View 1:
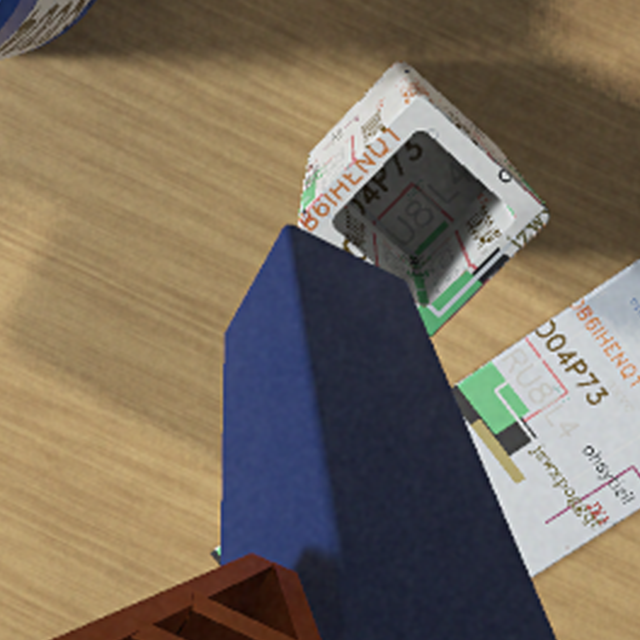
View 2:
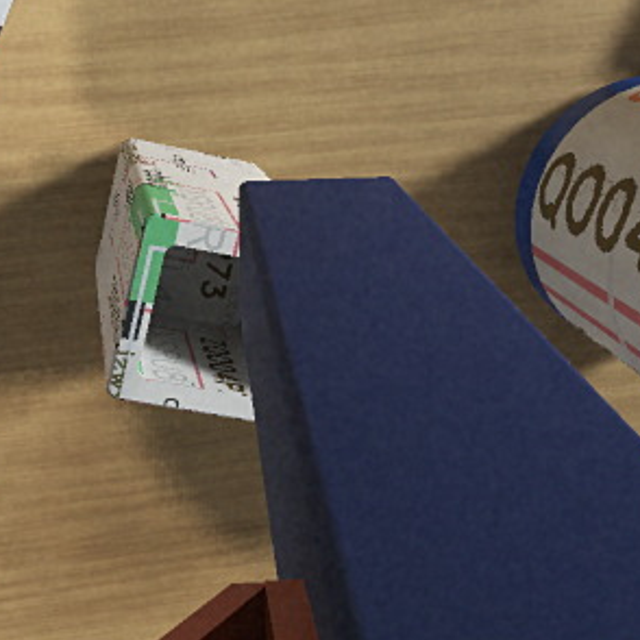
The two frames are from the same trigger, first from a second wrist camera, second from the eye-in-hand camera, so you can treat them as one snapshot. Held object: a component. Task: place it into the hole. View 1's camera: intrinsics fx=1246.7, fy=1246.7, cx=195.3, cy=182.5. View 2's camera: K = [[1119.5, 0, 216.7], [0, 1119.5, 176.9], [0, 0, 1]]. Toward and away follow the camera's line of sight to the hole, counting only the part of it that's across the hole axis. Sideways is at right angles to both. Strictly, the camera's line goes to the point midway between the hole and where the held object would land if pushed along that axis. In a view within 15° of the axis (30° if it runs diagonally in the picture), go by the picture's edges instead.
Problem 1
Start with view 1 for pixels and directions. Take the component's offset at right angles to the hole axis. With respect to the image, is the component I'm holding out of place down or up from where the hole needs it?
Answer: down

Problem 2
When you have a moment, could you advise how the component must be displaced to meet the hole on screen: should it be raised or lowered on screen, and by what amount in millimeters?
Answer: Raised, 8.1 mm

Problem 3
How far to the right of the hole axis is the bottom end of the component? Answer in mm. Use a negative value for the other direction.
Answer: -14.0

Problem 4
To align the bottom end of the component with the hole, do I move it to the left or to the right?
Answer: Right

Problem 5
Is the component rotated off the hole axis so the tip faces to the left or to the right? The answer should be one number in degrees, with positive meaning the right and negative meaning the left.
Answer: -5

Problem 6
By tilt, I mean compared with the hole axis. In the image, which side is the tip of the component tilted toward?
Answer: Left

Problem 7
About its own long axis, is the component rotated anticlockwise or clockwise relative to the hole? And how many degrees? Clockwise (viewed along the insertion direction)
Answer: 14° anticlockwise

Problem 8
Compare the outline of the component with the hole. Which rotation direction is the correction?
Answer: Clockwise

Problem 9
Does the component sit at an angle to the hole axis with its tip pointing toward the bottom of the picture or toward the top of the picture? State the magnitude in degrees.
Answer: 4° up
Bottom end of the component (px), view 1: [315, 311]
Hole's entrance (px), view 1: [422, 219]
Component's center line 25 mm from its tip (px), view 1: [331, 394]
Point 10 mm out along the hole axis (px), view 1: [427, 235]
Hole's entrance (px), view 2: [220, 323]
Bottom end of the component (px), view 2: [318, 255]
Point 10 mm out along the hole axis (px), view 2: [231, 351]
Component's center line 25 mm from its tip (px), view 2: [349, 327]
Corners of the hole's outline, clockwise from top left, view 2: [166, 243], [304, 269], [272, 400], [136, 377]
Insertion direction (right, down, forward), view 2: [-0.13, -0.20, 0.97]
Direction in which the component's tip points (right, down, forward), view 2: [-0.02, -0.18, 0.98]
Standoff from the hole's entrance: 18.5 mm
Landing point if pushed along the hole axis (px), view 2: [285, 216]
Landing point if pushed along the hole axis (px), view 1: [318, 274]
